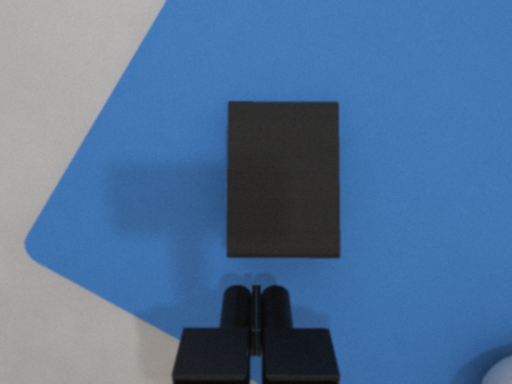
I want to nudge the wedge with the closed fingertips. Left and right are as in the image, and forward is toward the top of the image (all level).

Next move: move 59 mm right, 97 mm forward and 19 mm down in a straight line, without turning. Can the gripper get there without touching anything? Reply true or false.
false
